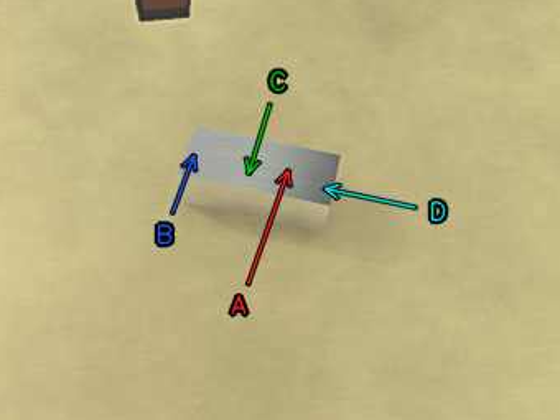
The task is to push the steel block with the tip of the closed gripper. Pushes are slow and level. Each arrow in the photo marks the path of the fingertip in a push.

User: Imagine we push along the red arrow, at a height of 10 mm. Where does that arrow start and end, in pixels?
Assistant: From (248, 284) to (288, 171)

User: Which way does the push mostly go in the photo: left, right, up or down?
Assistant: up

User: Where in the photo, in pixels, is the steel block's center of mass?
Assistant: (258, 178)

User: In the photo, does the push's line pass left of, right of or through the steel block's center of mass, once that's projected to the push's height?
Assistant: Right of it

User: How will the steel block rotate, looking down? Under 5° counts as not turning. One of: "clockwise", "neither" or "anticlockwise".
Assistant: anticlockwise
